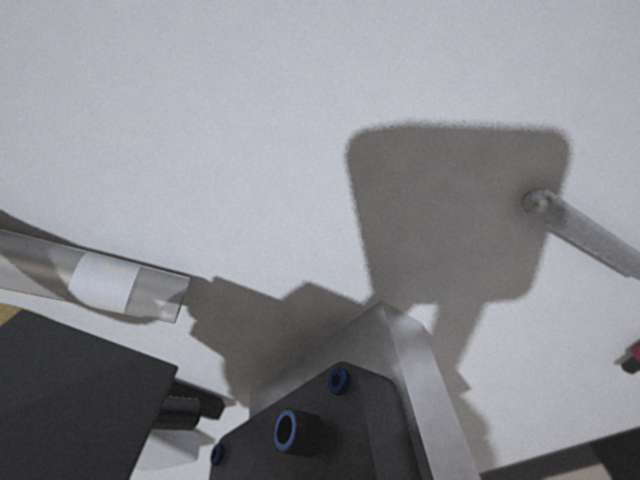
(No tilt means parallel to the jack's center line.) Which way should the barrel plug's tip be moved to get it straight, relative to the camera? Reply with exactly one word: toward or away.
away
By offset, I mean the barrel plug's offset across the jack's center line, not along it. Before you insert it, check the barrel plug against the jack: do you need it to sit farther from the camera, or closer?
Farther
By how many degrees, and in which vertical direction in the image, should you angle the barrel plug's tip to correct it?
7.2° down
